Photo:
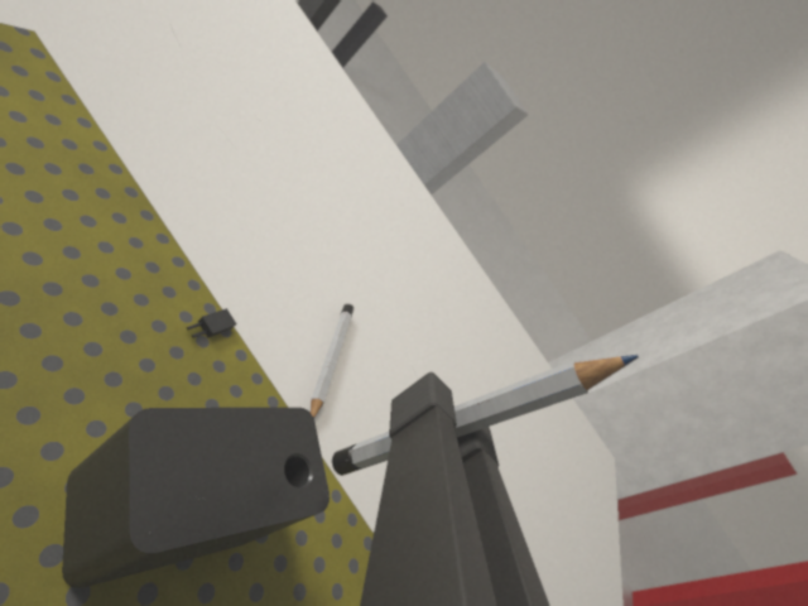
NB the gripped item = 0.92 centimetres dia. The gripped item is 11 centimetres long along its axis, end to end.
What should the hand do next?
Swing the gripped item's tail end 4° toward the top of the picture, pivoting on its leading end. Move the gripped item 4.4 mm toward the top of the picture and 1.4 mm to the near side. Then slide it straight in.
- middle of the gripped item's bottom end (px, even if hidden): (339, 463)
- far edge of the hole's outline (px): (309, 465)
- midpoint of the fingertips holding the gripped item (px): (441, 415)
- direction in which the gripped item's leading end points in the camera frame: [-0.76, 0.43, 0.49]
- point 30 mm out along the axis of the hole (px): (348, 445)
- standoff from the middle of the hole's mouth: 20.7 mm
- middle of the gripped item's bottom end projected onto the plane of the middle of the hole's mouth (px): (305, 479)
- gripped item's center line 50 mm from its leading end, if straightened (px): (440, 414)
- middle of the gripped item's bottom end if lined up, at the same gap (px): (331, 453)
